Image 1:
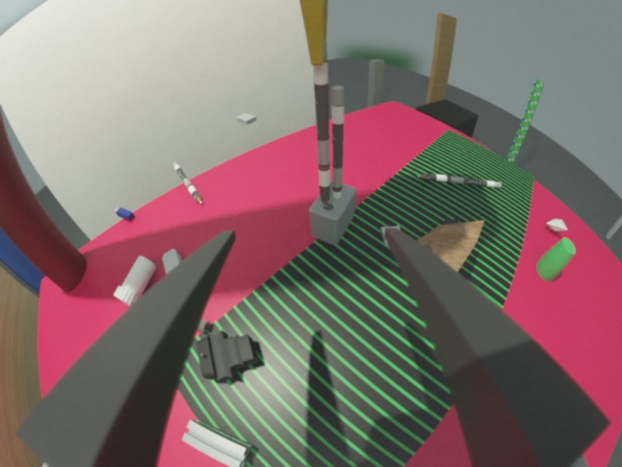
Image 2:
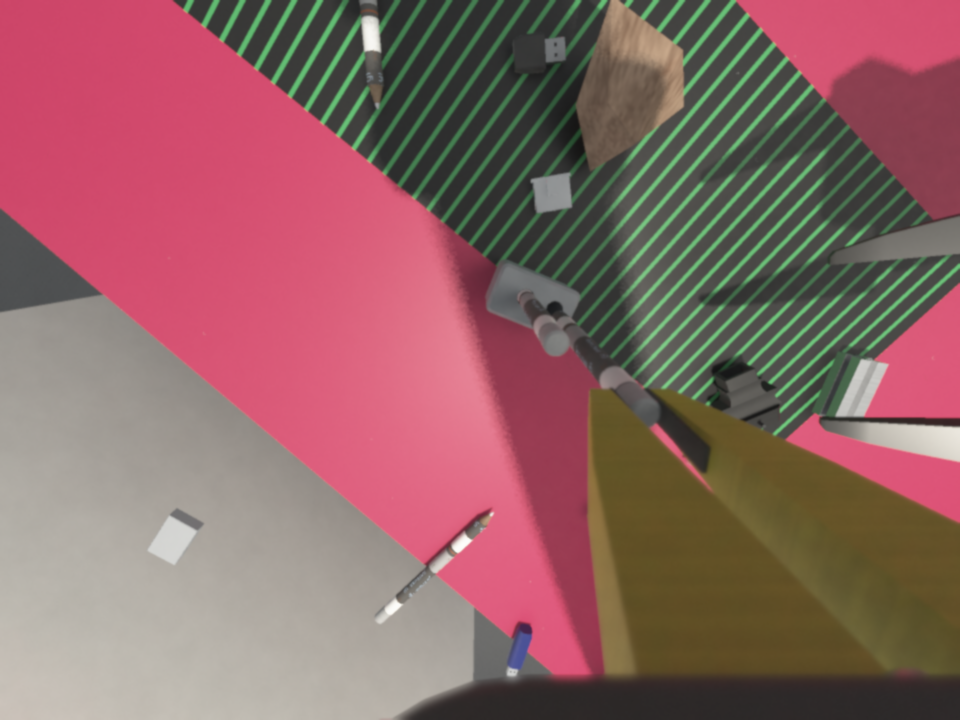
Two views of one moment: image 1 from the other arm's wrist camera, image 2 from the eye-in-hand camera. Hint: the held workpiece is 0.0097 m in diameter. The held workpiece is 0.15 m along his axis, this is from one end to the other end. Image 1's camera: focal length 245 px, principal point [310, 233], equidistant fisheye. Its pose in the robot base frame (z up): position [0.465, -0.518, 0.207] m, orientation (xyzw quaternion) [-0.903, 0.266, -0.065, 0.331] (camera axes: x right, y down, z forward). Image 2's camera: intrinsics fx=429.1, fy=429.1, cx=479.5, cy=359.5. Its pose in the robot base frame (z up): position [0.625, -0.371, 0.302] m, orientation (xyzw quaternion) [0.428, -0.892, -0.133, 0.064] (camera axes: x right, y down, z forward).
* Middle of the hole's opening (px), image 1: [328, 206]
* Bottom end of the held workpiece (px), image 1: [325, 206]
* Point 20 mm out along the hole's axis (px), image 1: [328, 190]
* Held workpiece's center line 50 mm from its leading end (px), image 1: [324, 164]
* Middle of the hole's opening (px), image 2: [554, 309]
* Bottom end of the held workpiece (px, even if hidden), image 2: [555, 314]
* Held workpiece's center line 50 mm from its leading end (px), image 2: [572, 333]
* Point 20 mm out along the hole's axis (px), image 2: [560, 315]
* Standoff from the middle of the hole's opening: 0 mm
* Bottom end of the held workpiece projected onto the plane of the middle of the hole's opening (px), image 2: [555, 314]
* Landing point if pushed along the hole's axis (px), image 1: [325, 207]
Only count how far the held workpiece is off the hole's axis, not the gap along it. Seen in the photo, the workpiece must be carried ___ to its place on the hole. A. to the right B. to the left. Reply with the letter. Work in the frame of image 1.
A
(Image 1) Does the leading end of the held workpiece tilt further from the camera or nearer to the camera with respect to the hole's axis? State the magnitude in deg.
0 degrees
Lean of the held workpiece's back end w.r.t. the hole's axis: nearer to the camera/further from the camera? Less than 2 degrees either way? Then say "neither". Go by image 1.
neither
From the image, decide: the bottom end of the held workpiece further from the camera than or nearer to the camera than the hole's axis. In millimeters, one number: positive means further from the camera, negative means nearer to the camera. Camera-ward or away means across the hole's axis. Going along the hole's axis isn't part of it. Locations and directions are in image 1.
-1
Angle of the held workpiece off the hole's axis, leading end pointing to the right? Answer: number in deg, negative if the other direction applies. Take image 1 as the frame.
0
